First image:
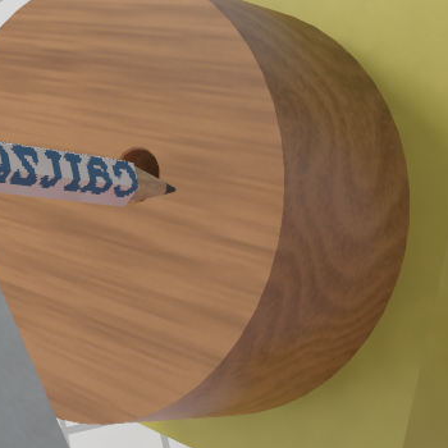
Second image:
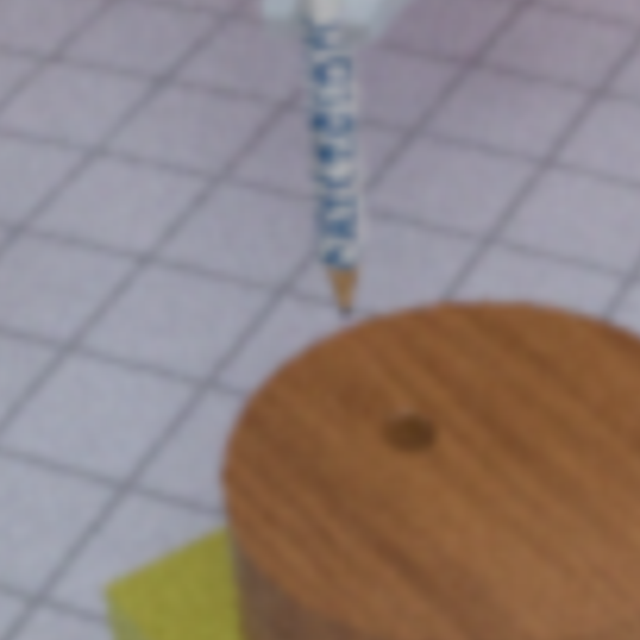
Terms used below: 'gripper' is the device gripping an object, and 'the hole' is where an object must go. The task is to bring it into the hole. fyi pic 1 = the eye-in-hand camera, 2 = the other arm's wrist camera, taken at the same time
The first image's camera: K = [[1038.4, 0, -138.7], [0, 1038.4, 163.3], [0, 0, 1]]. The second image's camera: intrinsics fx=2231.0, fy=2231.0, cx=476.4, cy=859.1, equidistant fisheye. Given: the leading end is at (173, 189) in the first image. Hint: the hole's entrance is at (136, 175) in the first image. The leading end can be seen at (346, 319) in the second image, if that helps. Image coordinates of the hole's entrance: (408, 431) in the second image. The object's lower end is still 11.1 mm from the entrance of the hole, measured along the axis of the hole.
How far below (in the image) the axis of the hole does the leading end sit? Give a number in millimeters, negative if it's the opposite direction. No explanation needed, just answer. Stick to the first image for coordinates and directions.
1.4

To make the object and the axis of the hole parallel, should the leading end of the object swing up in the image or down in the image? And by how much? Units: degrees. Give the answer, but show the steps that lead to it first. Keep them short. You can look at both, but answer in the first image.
Leading end at (173, 189)
20 mm back along its center line: (77, 177)
If it were straight, that would be at (77, 177)
The difference has a component of 0.0 px down in the image
At about 7.56 px/mm, that's 0.0 / 7.56 = 0.0 mm
Its tail end leans asin(0.0 / 20) = 0° that way
=> 0 deg

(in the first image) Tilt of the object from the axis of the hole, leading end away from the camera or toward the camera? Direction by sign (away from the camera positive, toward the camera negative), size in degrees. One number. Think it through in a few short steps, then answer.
If it were straight, the object would be seen about 38° from end-on
It's seen about 38° from end-on
Its tail end leans 38 - 38 = 0°
=> 0

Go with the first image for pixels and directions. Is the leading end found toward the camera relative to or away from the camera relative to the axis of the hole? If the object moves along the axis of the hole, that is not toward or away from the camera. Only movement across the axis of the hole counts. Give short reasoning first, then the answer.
The first image: leading end at (173, 189), hole at (136, 175)
The second image: leading end at (346, 319), hole at (408, 431)
Let g be the gap along the axis, d the offset away from the first image's camera, and s the offset downward in the first image
s ≈ 1.4 mm
In the first image it looks -5.4 mm out along the axis: 0.64 g + 0.77 d = -5.4
In the second image it looks 17.5 mm out along the axis: 0.76 g - 0.52 d + 0.39 s = 17.5
Solving: g = 11.2 mm, d = -16.3 mm
=> toward
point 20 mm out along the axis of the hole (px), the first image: (49, 162)
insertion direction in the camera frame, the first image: [0.81, 0.10, 0.58]
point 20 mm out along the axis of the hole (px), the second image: (404, 327)
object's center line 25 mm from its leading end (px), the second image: (337, 184)
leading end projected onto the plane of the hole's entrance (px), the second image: (349, 375)
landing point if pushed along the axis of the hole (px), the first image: (221, 196)
